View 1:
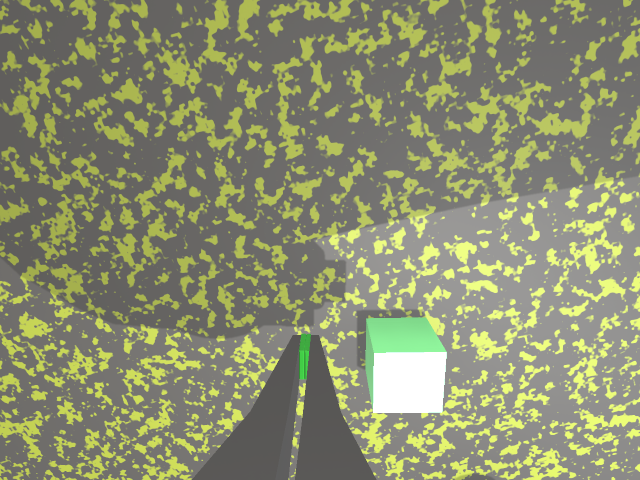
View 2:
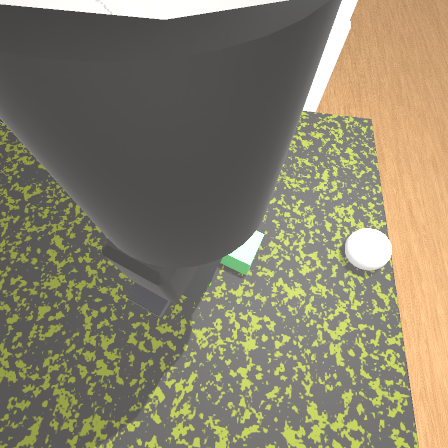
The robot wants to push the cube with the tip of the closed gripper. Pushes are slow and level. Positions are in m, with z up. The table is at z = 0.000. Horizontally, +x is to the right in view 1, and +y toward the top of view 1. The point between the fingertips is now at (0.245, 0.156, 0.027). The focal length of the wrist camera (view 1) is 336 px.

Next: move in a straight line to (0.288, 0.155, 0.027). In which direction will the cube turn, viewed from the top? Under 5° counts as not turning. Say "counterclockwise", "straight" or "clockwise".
clockwise

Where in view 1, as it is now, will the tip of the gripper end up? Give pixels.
(391, 349)

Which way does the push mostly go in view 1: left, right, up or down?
right

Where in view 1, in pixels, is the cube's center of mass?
(401, 362)

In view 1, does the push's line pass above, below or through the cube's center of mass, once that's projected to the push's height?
Above it

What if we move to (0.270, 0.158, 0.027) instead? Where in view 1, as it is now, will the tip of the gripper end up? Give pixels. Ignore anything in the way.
(354, 344)

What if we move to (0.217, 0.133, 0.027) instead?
(253, 386)

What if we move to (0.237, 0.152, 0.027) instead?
(290, 355)
